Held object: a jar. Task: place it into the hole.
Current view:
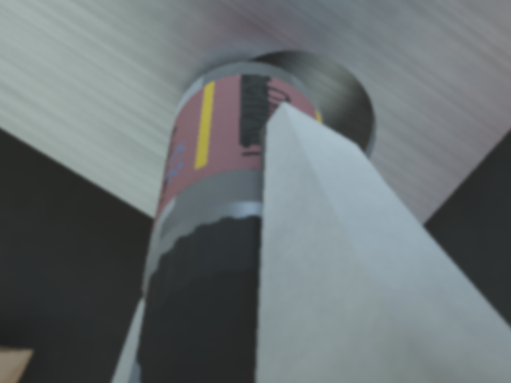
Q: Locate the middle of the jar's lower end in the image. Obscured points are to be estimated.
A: [248, 127]
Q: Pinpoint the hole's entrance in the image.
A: [289, 132]
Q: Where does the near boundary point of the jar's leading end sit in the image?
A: [244, 68]
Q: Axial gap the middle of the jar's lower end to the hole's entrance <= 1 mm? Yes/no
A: Yes
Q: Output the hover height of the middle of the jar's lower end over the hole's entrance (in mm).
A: 0 mm
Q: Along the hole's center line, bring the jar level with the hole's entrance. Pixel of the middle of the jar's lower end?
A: [248, 127]
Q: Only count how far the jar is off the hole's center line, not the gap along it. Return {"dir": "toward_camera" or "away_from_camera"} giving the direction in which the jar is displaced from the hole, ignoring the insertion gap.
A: {"dir": "toward_camera"}
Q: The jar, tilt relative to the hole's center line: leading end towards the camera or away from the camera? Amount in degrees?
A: 0°
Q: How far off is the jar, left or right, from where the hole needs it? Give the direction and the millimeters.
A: 8 mm left
